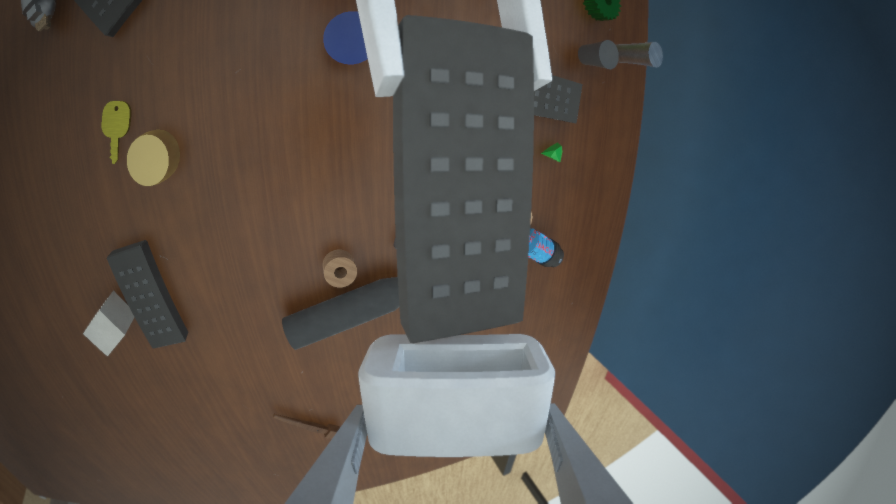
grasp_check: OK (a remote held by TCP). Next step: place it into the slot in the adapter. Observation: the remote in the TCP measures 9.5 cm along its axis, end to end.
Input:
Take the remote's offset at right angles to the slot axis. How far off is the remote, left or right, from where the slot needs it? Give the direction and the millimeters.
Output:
1 mm left
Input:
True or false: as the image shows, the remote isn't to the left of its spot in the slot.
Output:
False
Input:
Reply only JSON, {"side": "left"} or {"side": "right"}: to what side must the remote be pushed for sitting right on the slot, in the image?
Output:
{"side": "right"}
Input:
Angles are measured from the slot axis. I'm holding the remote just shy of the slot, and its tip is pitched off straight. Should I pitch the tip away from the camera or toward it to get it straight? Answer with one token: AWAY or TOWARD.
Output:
TOWARD
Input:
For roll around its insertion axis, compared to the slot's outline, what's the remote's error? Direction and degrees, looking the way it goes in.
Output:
Counterclockwise 20°
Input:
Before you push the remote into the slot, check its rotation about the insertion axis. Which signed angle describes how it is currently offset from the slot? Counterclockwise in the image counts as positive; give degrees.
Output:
+20°
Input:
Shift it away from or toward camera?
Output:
Toward
